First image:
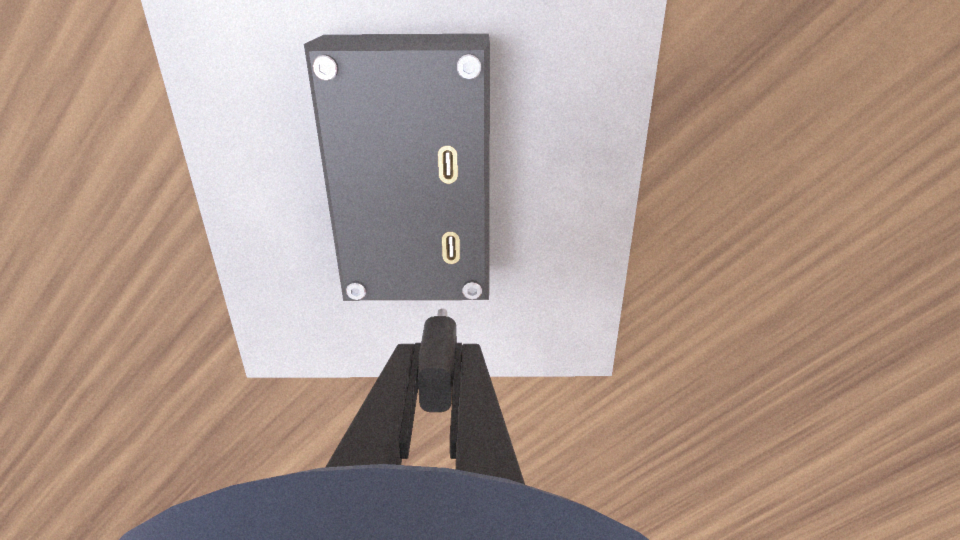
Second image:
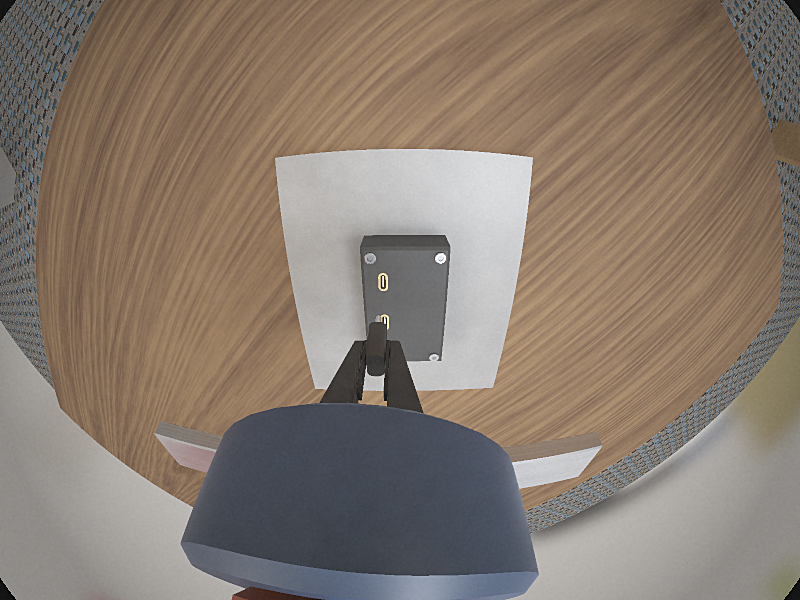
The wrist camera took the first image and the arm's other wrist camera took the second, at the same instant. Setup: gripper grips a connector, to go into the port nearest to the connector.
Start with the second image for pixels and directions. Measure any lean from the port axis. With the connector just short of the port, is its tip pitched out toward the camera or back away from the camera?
Out toward the camera
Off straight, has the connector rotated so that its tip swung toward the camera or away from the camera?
Toward the camera
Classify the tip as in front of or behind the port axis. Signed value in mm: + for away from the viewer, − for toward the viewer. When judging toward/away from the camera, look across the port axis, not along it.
0.0
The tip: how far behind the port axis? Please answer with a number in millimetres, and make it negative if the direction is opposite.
0.0
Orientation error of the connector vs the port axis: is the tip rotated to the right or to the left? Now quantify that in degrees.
left, 1°
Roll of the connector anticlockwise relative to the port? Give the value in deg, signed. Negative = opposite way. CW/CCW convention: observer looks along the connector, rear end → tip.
0
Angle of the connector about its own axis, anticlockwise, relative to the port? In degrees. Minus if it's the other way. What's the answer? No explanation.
0
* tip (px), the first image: (442, 322)
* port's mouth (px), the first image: (450, 248)
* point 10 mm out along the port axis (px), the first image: (449, 263)
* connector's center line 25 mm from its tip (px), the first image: (435, 386)
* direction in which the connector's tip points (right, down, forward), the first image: [0.00, -0.44, 0.90]
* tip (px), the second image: (379, 322)
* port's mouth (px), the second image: (383, 282)
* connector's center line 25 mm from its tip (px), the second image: (375, 363)
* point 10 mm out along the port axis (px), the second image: (382, 290)
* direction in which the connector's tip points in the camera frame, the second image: [0.00, -0.55, 0.84]
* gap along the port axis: 40.0 mm
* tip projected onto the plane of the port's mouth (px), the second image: (383, 282)
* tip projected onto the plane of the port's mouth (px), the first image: (450, 247)
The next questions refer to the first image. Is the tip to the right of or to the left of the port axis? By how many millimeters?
left, 0.1 mm
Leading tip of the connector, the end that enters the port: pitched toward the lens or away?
Away
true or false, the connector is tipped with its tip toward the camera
false
